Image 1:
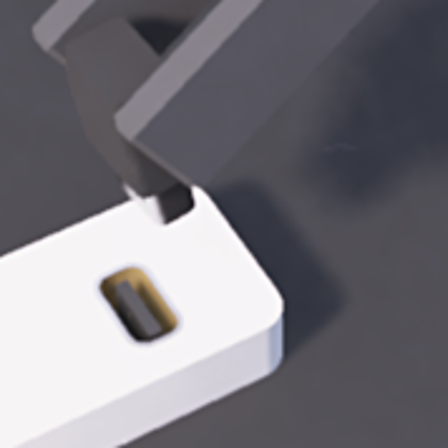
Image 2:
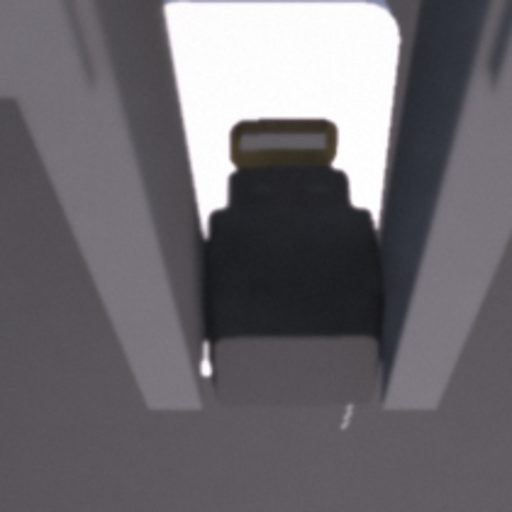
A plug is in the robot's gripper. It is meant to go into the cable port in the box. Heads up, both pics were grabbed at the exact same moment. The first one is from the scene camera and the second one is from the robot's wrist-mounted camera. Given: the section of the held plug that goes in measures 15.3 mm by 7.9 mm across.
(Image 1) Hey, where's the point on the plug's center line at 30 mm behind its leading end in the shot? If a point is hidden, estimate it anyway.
(118, 62)

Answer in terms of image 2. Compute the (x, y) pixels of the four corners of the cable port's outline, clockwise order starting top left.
(228, 117), (342, 116), (337, 170), (227, 171)

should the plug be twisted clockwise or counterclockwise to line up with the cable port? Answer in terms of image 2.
clockwise

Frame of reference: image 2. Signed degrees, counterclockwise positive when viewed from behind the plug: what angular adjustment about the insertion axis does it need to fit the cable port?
-3

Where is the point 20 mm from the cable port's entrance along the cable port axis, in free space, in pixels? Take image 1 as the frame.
(130, 228)

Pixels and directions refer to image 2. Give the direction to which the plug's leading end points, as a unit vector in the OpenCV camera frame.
[-0.03, -0.70, 0.71]

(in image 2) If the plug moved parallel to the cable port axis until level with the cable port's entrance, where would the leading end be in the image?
(268, 105)

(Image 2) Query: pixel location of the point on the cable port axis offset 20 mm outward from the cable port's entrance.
(301, 220)

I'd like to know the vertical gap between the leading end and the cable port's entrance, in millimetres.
22.8 mm

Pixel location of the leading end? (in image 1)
(157, 191)

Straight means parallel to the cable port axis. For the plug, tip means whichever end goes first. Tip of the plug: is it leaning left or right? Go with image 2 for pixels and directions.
Right.

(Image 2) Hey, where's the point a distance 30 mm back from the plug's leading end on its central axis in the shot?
(295, 370)

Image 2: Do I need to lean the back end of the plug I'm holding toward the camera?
Yes.

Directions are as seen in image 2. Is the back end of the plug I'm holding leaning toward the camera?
No.

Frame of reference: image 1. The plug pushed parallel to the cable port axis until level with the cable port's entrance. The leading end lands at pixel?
(164, 279)

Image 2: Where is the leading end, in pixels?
(287, 190)

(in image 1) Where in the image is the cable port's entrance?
(138, 304)

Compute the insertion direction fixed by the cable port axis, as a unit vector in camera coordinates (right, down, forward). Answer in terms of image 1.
[-0.05, 0.63, 0.78]

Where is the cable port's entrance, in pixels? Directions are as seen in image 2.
(284, 144)

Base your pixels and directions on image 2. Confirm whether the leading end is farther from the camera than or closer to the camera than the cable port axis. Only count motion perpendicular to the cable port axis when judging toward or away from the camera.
closer

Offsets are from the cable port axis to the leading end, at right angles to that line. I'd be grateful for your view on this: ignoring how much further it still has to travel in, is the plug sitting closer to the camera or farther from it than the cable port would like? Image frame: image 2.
closer

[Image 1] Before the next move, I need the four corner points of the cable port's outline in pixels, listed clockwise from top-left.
(92, 282), (138, 261), (184, 327), (137, 349)

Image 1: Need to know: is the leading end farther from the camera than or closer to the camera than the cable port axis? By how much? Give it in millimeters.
farther, 4.8 mm

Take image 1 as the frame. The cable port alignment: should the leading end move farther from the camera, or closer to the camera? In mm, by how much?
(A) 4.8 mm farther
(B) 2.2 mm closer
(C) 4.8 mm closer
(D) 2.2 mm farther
C
